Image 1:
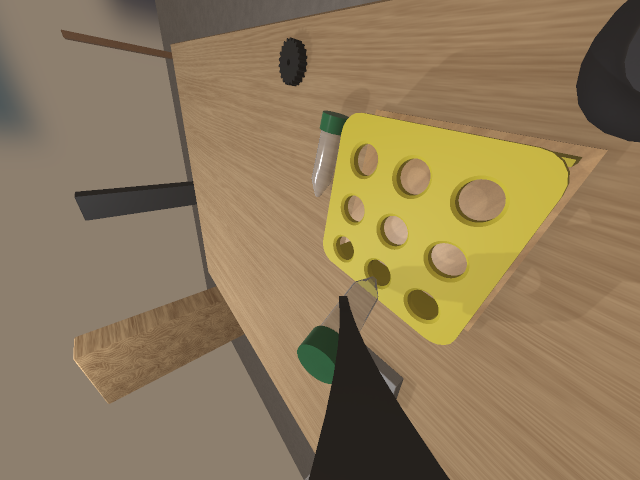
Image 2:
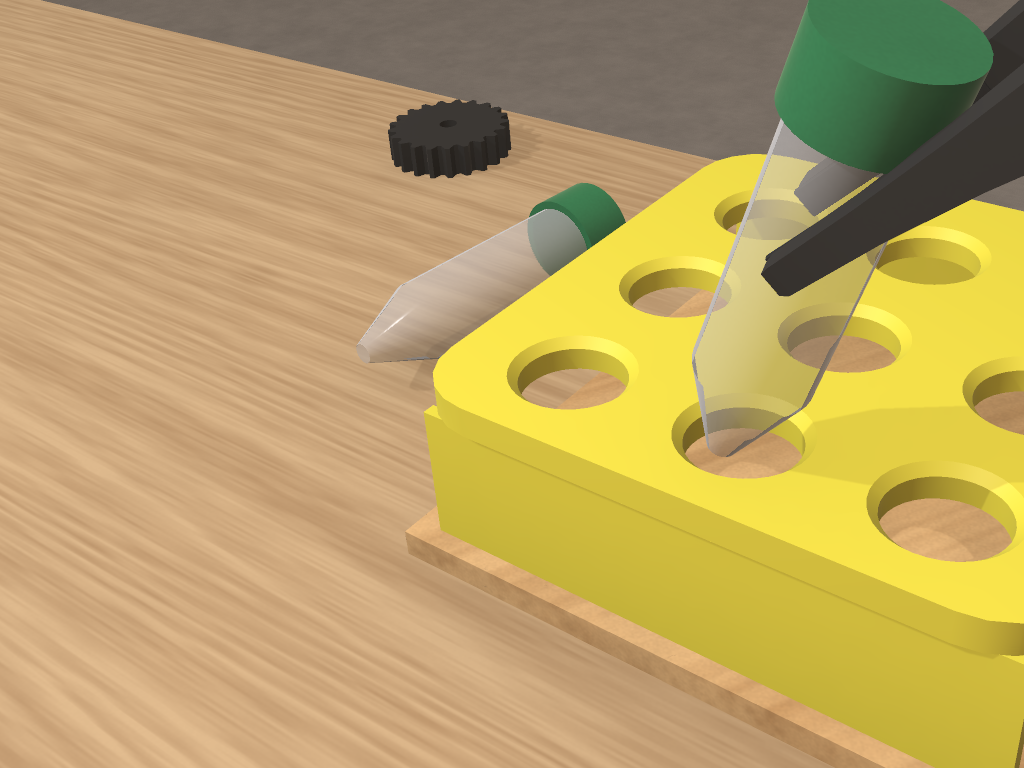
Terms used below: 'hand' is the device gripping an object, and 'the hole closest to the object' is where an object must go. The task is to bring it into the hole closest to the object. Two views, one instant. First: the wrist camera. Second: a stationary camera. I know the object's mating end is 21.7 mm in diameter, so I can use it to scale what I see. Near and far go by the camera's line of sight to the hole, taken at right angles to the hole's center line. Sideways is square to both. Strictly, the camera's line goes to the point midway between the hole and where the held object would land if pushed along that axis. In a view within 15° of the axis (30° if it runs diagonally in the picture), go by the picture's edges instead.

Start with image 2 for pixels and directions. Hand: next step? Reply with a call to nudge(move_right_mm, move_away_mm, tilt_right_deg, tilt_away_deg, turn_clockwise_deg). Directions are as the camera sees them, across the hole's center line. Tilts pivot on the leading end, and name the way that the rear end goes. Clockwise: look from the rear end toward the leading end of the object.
nudge(4.0, 5.1, -16, 10, 0)
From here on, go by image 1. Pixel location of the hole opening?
(376, 273)
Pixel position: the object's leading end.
(373, 279)
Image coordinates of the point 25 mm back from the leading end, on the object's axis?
(361, 297)
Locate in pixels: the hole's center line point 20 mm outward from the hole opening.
(360, 282)
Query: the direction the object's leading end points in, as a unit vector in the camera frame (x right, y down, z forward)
[0.52, -0.39, 0.76]
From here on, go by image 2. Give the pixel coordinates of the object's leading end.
(721, 445)
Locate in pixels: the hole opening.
(743, 433)
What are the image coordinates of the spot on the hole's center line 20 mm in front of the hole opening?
(745, 342)
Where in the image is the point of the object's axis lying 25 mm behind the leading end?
(763, 348)
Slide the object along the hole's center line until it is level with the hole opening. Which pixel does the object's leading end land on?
(721, 450)
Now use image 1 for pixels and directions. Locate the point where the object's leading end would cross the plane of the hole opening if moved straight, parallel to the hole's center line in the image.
(373, 279)
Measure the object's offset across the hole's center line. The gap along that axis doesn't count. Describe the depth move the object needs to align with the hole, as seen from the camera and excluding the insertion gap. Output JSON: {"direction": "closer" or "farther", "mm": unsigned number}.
{"direction": "closer", "mm": 6.0}
